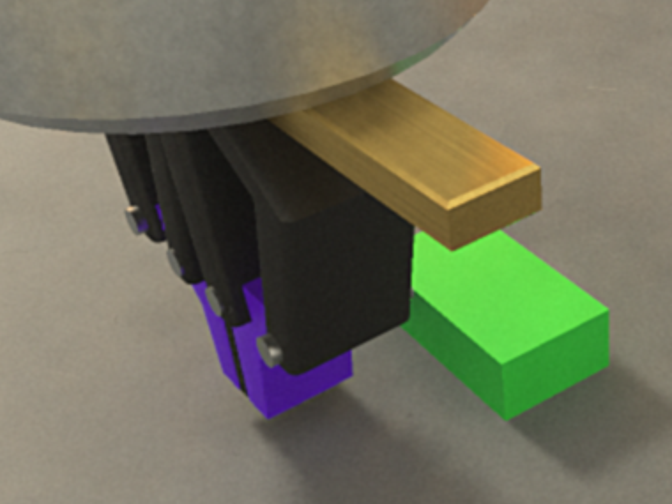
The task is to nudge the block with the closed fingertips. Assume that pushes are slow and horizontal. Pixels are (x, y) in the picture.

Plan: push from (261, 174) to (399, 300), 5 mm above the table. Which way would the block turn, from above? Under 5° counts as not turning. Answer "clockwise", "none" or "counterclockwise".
counterclockwise
